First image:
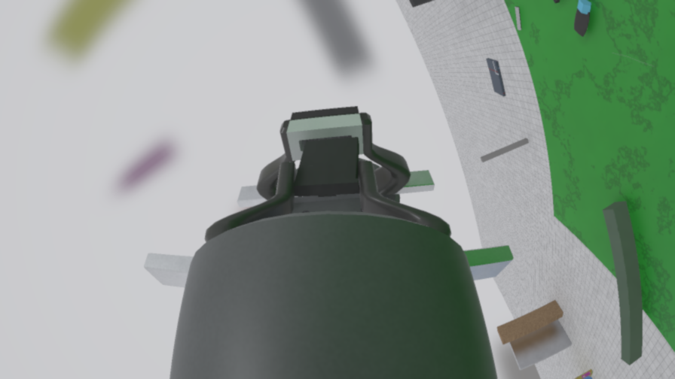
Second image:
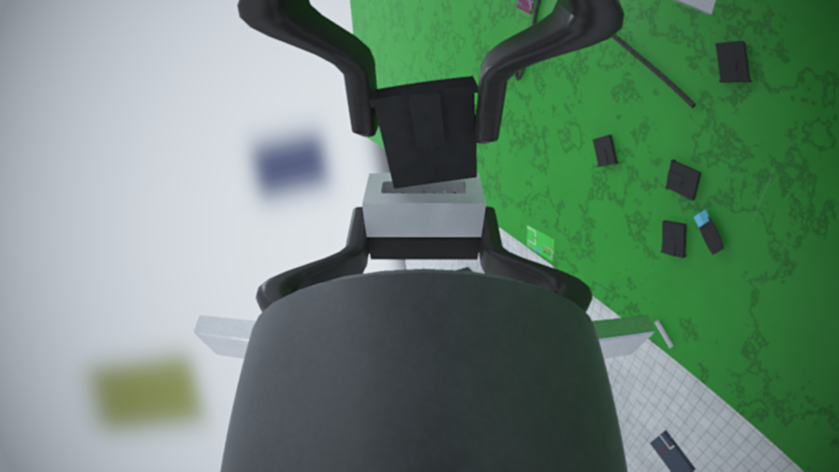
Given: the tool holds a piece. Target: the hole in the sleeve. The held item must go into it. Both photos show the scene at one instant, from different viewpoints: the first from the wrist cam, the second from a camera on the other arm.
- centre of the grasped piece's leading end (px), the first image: (332, 143)
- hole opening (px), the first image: (325, 143)
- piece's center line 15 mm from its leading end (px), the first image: (328, 165)
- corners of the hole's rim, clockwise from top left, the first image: (298, 140), (352, 135), (352, 146), (300, 151)
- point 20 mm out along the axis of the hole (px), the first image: (325, 168)
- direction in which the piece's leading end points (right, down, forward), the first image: [0.07, -0.72, 0.69]
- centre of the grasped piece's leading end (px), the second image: (434, 177)
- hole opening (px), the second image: (423, 187)
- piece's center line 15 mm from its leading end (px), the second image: (429, 133)
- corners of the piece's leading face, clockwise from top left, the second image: (393, 177), (474, 166), (477, 178), (393, 189)
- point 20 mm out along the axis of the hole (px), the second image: (423, 123)
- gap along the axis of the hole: 3 mm
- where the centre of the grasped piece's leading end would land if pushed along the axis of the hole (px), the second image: (434, 184)
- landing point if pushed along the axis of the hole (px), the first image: (332, 140)
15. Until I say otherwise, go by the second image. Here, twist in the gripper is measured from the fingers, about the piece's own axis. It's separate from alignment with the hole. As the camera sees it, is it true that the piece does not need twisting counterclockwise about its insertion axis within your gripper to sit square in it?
Yes
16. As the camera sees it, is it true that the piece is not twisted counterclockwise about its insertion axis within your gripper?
No
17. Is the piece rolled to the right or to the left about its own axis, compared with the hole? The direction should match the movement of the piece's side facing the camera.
right
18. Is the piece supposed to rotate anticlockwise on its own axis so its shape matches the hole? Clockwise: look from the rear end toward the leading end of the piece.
no
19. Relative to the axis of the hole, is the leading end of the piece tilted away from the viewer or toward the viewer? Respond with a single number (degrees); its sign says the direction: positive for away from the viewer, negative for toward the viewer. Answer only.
7
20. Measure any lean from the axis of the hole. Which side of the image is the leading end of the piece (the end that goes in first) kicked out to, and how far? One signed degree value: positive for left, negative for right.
-7°
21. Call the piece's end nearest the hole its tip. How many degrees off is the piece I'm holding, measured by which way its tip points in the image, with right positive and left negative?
7°
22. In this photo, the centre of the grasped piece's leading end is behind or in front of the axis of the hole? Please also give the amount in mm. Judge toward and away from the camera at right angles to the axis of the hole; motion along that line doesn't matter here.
1 mm behind
